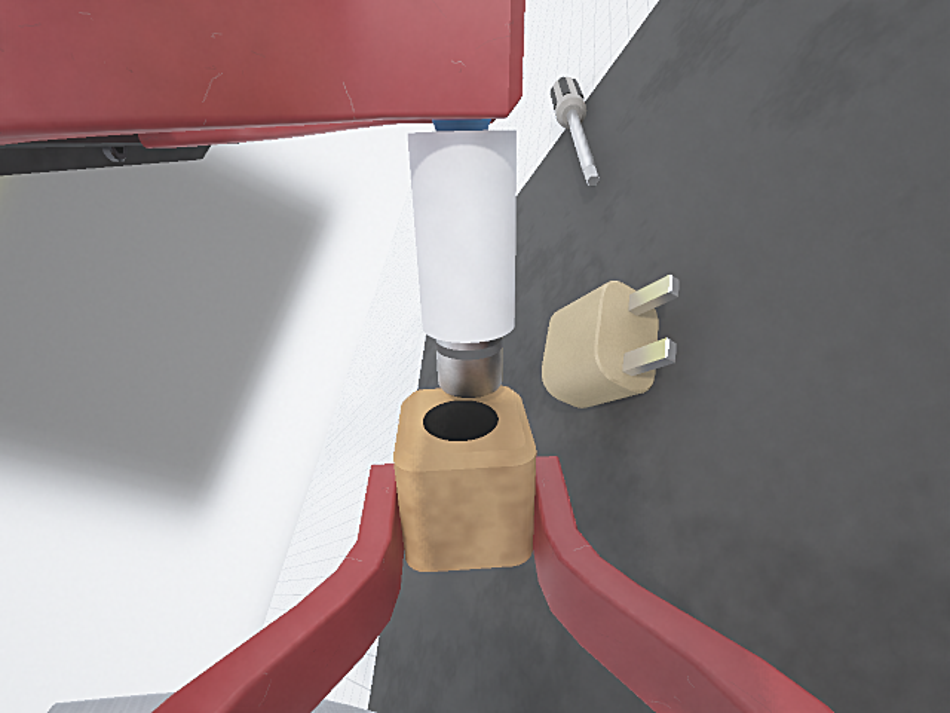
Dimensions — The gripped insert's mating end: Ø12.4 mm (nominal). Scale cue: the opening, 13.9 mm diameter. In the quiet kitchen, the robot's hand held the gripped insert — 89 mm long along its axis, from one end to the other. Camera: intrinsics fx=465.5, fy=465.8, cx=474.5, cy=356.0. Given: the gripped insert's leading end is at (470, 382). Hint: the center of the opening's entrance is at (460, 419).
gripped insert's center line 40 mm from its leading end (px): (462, 159)
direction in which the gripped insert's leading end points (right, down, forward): [0.02, 0.91, 0.42]
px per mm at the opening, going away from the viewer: 3.0
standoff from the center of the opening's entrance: 3.5 mm
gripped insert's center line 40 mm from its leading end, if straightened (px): (462, 159)
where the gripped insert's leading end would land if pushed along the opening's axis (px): (470, 398)
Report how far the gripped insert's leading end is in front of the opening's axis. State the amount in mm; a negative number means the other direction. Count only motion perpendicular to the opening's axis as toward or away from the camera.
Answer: -7.4
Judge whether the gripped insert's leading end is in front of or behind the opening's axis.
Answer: behind
